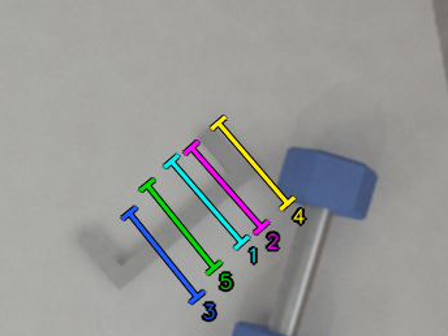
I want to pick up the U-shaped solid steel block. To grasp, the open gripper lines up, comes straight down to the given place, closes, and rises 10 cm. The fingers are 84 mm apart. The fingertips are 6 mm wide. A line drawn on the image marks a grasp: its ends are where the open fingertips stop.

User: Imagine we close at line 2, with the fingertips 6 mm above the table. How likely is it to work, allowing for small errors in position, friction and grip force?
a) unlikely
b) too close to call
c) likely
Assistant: c
